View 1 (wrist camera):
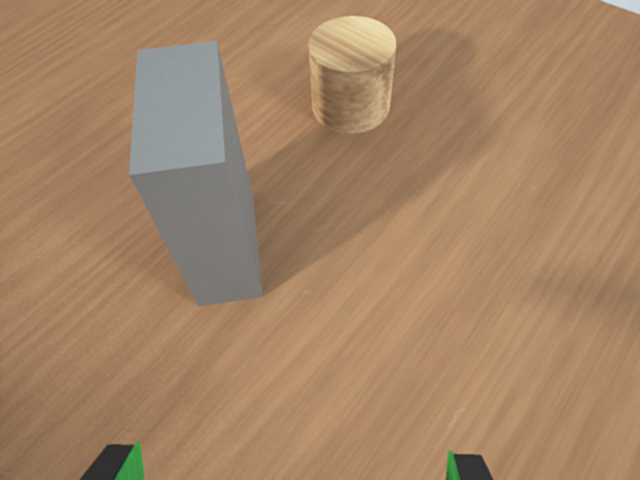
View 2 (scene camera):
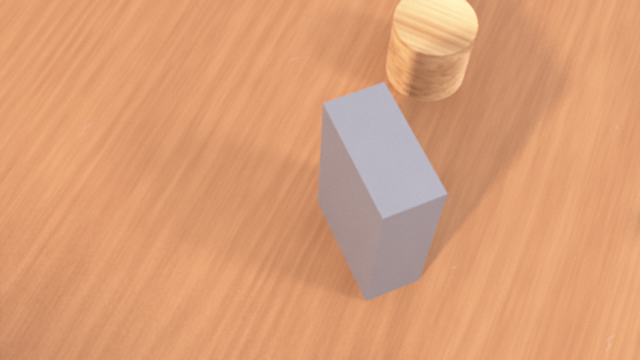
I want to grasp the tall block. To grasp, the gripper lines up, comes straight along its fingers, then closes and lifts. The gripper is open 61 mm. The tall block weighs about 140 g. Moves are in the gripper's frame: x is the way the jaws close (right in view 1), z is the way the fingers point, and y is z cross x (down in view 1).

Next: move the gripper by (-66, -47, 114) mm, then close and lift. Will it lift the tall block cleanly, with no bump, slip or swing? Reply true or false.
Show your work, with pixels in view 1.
Open fingertips: (71, 150) and (226, 150)
Their height above the table: 59 mm
Way in: a finger hits the tall block at (192, 166).
Answer: false

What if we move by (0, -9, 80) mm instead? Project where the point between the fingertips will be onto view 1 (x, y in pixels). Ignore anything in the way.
(314, 277)

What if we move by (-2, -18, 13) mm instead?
(287, 350)
